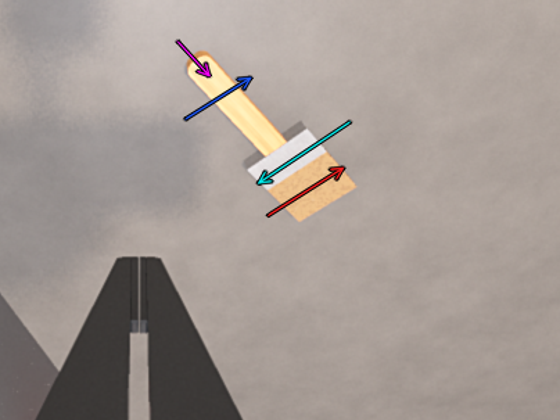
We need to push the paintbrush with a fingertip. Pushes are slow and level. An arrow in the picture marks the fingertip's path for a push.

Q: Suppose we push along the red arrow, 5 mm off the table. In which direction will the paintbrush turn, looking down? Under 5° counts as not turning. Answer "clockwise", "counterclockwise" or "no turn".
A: counterclockwise
